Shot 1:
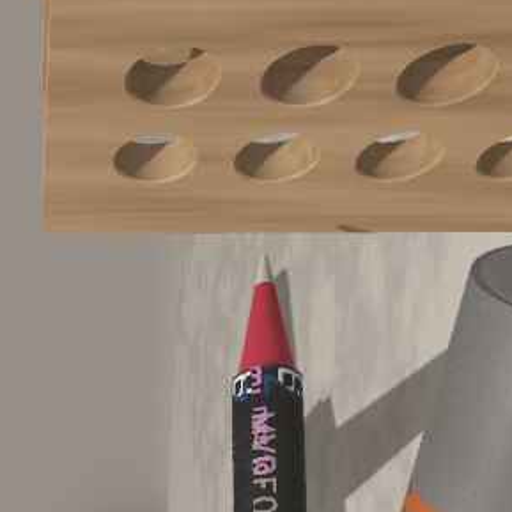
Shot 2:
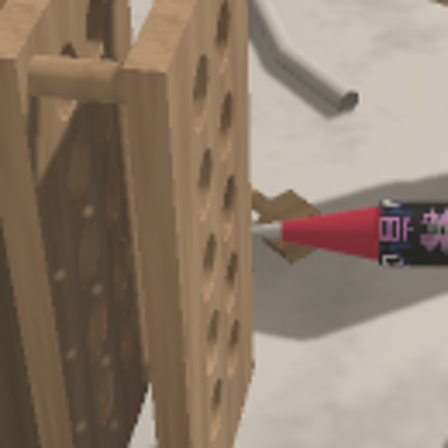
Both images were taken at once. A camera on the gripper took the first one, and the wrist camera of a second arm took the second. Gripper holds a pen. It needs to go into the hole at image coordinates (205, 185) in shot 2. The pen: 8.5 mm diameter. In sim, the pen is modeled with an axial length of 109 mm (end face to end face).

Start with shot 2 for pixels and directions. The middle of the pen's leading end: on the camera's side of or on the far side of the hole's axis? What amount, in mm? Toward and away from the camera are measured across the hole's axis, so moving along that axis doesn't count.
Camera's side, 6.9 mm

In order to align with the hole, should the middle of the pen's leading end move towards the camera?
No

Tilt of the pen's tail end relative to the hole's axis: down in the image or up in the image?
Up

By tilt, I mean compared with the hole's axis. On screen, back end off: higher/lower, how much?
Higher, 4°

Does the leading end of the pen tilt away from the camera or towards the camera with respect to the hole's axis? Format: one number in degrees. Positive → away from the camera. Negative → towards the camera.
-3
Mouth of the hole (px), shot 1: [277, 158]
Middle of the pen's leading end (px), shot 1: [264, 256]
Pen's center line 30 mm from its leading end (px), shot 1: [269, 478]
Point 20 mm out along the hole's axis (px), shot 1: [282, 316]
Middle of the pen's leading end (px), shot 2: [249, 230]
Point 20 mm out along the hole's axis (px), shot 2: [350, 198]
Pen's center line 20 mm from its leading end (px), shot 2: [401, 233]
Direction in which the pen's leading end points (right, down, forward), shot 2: [-0.99, -0.03, 0.11]
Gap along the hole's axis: 7.8 mm
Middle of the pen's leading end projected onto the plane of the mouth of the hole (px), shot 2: [191, 224]
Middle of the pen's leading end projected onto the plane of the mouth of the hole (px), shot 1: [262, 199]

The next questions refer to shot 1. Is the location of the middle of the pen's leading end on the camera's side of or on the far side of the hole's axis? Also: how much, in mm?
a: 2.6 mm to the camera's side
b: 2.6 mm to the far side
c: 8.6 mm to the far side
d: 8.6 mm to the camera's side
c

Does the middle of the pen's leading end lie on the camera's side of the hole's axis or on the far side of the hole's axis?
Far side
